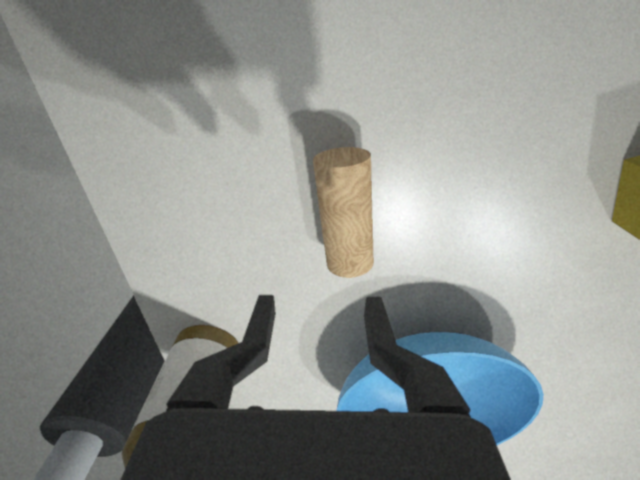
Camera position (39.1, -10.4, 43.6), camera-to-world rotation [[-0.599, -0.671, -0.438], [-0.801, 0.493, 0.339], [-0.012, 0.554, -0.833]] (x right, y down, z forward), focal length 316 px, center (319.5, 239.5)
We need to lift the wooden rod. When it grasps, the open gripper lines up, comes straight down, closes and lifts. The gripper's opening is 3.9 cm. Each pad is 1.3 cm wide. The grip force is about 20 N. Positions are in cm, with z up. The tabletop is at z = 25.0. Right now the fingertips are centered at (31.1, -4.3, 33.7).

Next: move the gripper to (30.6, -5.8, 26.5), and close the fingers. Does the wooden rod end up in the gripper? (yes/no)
yes

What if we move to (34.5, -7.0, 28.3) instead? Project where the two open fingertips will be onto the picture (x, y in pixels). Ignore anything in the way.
(285, 165) and (362, 166)

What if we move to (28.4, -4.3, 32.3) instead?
(314, 317) and (390, 318)

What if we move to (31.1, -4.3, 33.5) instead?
(275, 302) and (364, 304)

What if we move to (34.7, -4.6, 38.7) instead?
(163, 360) and (318, 363)

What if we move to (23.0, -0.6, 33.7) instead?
(320, 411) and (386, 413)

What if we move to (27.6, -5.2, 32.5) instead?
(337, 321) and (414, 323)

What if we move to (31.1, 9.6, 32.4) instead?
(109, 385) and (172, 386)

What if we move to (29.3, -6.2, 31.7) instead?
(334, 281) and (413, 282)
